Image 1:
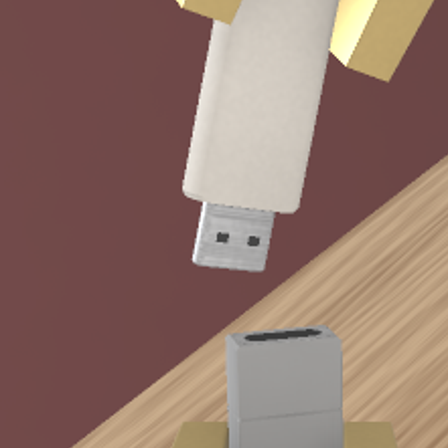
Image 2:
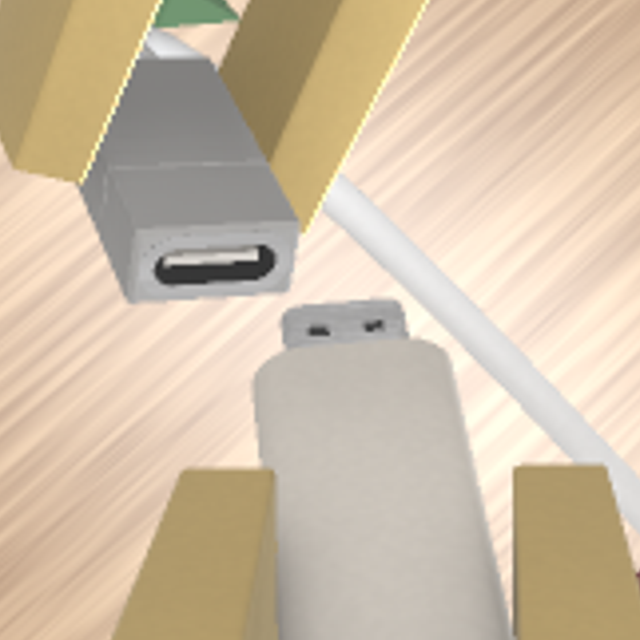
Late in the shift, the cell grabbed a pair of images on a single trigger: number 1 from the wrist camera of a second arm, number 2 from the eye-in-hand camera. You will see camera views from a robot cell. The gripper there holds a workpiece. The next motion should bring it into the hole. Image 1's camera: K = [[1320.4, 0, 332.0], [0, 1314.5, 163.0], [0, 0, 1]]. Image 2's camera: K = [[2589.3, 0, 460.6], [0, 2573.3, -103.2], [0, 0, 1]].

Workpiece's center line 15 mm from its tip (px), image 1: [254, 130]

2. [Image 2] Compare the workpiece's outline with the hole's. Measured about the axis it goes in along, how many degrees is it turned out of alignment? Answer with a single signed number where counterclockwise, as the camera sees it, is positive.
+10.5 degrees

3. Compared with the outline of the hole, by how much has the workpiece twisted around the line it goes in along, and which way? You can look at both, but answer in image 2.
Anticlockwise, 10.5°.
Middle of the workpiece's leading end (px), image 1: [228, 267]
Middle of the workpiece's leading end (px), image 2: [342, 314]
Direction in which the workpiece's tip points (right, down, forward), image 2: [-0.14, -0.44, 0.89]
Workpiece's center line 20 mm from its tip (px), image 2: [374, 507]

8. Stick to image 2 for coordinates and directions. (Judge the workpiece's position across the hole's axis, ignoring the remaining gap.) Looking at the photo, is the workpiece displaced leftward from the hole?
No
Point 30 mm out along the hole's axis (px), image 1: [277, 65]

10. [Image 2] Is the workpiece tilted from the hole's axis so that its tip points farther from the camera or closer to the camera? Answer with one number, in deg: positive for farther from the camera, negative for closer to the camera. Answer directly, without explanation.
6.0

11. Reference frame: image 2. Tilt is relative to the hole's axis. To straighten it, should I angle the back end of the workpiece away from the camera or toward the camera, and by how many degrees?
Away from the camera, 6.0 degrees

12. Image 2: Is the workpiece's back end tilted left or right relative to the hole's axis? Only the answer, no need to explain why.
Left

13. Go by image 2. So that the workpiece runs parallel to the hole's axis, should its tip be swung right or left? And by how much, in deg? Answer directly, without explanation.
11.1° left
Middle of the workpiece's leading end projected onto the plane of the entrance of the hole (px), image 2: [303, 244]
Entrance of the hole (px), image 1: [283, 335]
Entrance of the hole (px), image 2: [215, 264]
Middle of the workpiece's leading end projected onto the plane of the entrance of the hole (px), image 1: [230, 343]
